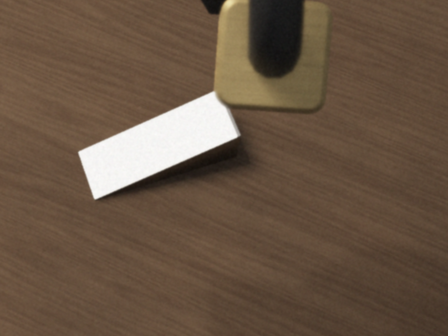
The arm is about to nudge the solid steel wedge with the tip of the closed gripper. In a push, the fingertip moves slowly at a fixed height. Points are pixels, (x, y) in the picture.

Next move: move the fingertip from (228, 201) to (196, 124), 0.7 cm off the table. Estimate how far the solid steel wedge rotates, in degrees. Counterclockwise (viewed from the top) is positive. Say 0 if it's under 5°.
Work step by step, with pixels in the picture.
In the picture, it goes mostly up.
The center of mass is at (176, 142).
The push's line passes right of the center of mass.
Pushing up, right of the center of mass, turns it counterclockwise.
Answer: 31
